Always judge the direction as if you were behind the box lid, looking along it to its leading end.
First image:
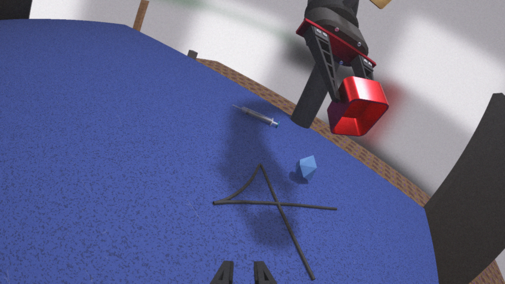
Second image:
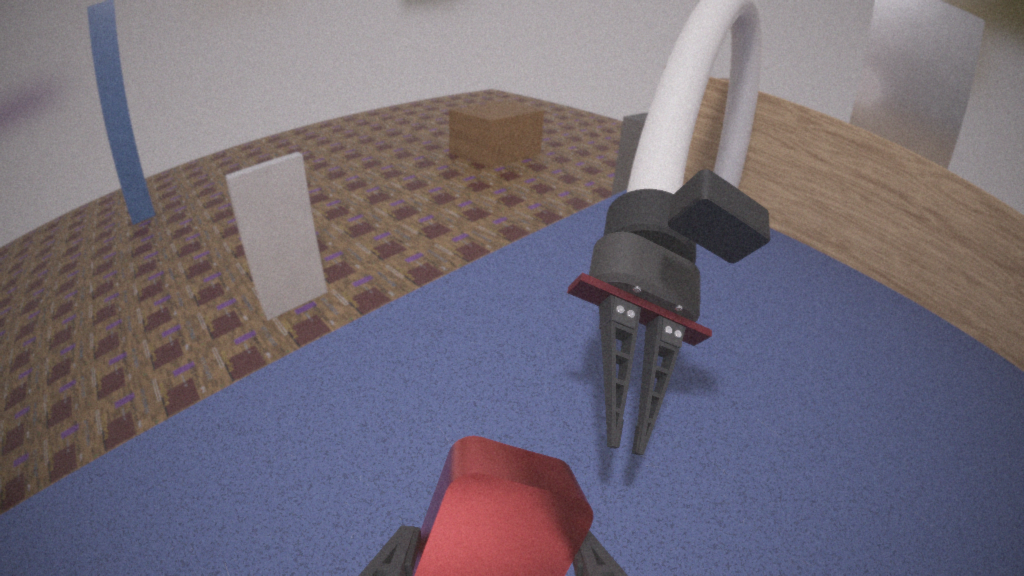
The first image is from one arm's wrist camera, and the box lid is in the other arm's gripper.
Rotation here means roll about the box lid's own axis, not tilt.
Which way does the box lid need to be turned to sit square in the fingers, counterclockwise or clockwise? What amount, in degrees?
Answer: 19° counterclockwise
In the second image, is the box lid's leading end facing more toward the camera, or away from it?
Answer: away
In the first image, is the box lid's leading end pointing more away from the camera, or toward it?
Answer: toward
